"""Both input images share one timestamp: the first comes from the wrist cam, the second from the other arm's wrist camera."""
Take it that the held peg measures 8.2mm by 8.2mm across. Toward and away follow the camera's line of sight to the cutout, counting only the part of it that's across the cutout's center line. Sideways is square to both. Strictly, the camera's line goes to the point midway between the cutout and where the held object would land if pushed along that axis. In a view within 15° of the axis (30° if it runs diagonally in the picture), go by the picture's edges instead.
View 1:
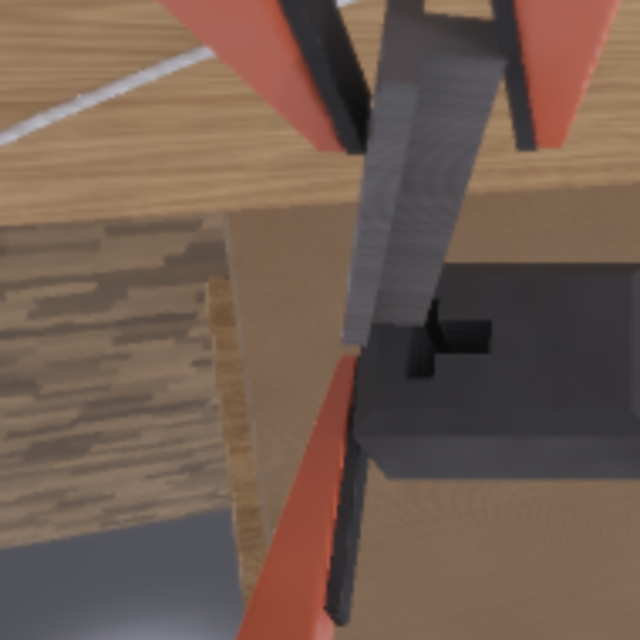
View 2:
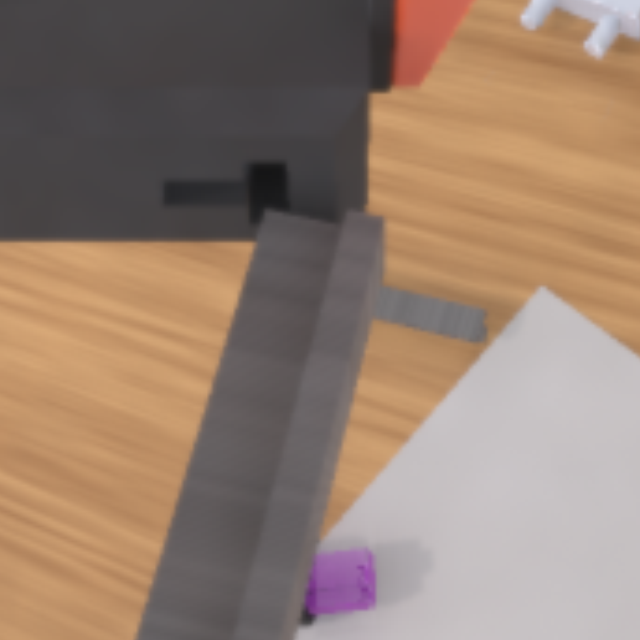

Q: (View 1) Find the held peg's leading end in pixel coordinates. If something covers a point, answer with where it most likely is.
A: [385, 308]
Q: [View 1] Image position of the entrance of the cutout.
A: [449, 337]
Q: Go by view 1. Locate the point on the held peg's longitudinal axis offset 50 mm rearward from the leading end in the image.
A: [437, 78]
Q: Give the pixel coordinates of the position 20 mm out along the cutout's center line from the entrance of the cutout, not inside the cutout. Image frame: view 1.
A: [422, 271]
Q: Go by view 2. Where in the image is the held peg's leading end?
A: [325, 232]
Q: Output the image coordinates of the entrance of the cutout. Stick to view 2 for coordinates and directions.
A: [224, 193]
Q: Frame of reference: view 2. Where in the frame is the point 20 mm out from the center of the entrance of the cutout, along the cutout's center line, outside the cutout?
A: [207, 495]
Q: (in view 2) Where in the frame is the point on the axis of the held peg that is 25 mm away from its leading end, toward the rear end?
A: [220, 614]
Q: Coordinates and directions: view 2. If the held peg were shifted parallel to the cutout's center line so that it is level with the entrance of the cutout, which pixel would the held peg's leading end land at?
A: [325, 212]
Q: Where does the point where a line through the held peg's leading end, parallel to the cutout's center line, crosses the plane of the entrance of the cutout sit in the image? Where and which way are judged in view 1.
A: [387, 313]
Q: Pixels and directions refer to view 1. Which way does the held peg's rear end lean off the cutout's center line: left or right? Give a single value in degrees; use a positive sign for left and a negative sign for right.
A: -13
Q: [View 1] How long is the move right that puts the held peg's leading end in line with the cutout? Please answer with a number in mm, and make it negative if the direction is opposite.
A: 4.7
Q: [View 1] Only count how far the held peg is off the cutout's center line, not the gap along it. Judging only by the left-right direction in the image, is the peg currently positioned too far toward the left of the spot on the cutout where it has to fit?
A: Yes
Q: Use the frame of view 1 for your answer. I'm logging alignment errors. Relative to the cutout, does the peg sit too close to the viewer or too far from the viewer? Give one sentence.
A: It sits too far from the viewer.
